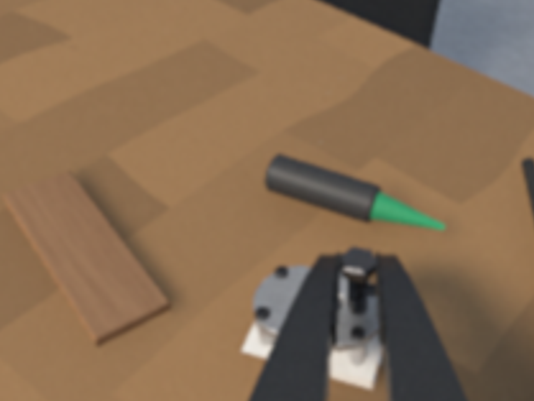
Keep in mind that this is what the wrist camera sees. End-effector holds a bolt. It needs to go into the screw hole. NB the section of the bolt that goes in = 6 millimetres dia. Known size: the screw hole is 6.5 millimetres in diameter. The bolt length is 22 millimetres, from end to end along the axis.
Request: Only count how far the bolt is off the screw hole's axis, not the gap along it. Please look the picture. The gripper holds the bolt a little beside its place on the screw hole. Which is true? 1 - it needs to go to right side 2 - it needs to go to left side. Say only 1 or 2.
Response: 2
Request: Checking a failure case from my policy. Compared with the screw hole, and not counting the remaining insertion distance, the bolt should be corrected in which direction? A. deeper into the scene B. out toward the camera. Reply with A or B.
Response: A
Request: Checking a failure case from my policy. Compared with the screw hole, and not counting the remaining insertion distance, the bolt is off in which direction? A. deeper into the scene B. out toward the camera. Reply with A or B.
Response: B
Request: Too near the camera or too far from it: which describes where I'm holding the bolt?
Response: Too near the camera.
